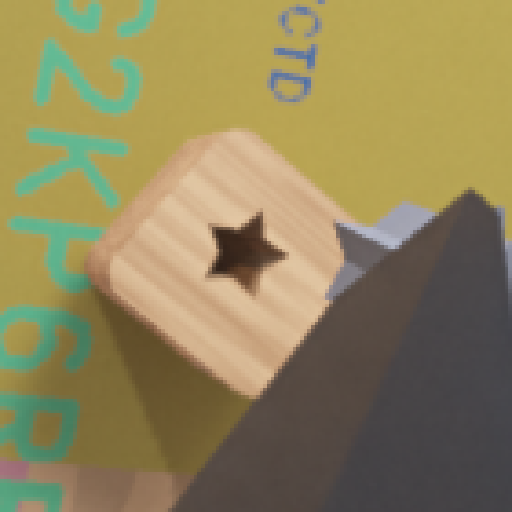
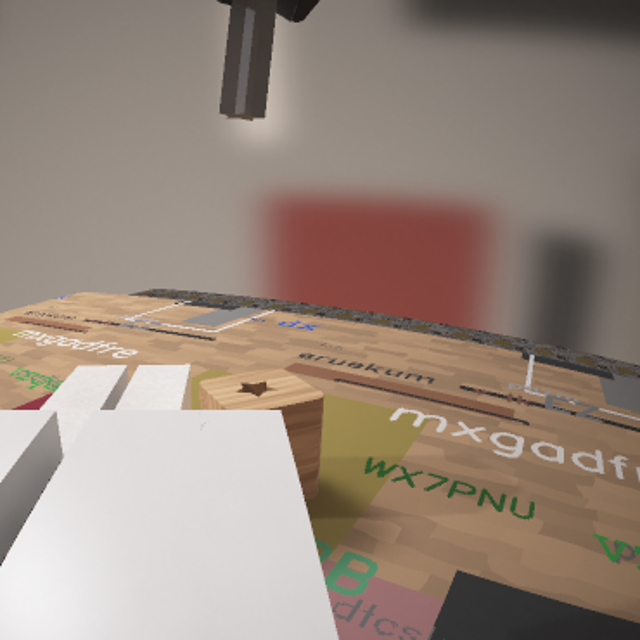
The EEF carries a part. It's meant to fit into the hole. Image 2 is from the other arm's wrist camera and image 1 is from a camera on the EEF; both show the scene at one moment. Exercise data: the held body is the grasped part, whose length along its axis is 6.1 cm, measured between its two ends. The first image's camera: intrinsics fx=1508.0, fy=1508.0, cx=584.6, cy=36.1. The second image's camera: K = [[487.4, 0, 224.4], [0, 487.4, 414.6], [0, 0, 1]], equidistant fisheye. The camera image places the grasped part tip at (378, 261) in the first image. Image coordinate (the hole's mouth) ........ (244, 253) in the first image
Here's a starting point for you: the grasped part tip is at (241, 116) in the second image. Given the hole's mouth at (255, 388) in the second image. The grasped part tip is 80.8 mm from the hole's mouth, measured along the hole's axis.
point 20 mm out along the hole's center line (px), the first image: (272, 258)
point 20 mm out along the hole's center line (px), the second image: (254, 325)
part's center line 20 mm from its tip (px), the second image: (248, 51)
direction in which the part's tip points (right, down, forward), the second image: [-0.09, 0.90, 0.43]
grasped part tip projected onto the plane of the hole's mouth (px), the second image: (247, 389)
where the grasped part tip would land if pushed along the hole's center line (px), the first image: (229, 242)

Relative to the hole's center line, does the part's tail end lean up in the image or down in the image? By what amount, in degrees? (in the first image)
7° down

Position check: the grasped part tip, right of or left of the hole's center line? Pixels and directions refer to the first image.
left

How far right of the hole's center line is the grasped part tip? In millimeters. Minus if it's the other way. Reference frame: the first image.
-2

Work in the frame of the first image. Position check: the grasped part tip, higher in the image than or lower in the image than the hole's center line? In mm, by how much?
2 mm higher

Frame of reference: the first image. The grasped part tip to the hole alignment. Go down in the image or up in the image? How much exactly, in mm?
2 mm down
